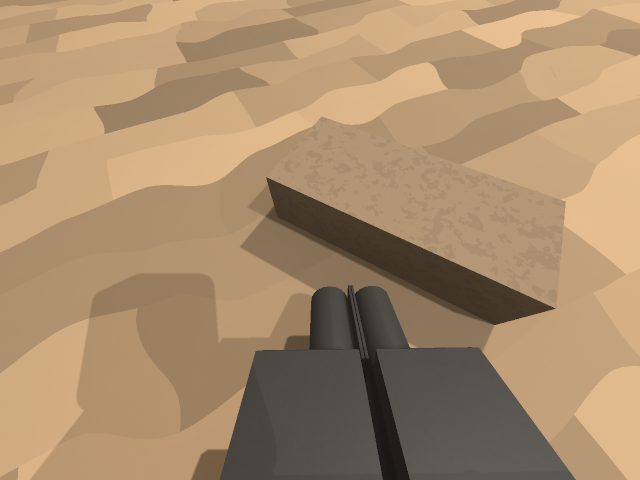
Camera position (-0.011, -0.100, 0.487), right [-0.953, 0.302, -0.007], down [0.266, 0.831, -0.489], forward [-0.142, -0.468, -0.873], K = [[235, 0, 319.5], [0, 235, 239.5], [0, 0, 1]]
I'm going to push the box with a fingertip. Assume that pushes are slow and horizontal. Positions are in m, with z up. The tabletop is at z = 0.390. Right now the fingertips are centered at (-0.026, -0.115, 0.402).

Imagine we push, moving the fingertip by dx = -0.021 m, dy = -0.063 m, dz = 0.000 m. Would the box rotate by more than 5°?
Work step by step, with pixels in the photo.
The push goes from (349, 309) to (343, 172).
In the photo, it goes mostly up.
The center of mass is at (399, 210).
The push's line passes left of the center of mass.
Pushing up, left of the center of mass, turns it clockwise.
Answer: Yes

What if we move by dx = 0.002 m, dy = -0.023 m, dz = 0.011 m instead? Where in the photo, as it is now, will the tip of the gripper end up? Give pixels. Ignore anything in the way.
(324, 240)

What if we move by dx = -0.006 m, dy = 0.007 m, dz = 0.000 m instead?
(372, 325)

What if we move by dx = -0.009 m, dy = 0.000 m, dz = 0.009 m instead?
(377, 295)

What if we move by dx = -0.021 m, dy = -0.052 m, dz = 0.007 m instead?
(353, 179)

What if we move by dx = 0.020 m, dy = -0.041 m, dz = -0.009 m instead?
(274, 241)

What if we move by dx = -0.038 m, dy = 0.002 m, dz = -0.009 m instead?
(435, 290)
